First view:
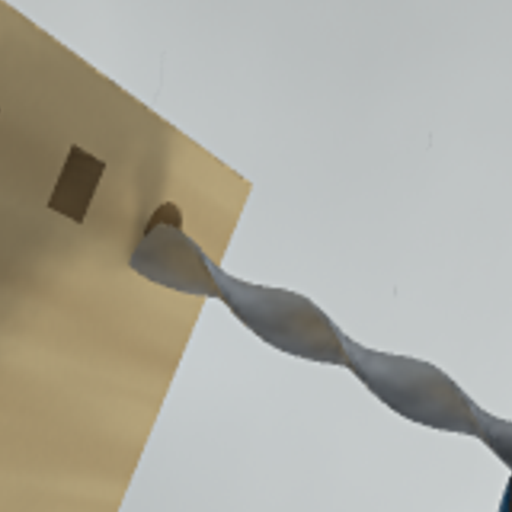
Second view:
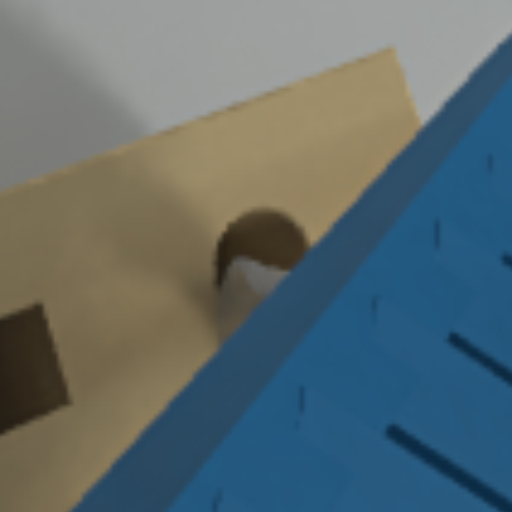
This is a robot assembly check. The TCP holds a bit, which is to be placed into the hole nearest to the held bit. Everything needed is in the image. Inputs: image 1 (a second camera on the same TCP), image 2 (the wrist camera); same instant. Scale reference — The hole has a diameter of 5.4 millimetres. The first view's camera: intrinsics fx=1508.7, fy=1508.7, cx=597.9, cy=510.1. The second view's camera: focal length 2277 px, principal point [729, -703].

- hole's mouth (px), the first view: [162, 233]
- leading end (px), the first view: [146, 244]
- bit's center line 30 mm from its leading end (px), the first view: [463, 414]
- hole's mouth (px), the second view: [263, 263]
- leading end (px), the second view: [236, 309]
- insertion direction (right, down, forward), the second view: [-0.54, 0.50, 0.67]
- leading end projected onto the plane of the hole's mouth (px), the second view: [233, 310]
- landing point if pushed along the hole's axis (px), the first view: [142, 243]

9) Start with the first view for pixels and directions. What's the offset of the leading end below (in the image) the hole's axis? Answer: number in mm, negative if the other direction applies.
+1.4

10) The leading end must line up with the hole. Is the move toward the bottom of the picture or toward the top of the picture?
up

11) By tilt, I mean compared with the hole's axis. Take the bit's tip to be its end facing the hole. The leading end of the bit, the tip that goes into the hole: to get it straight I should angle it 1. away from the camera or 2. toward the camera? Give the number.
1

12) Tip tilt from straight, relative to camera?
4° toward the camera.

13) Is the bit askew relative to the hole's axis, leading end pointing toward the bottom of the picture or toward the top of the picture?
up

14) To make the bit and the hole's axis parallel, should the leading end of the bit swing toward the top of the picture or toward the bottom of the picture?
down

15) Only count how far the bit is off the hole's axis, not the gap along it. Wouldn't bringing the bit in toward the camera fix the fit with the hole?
No

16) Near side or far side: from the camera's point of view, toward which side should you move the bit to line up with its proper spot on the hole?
Far side
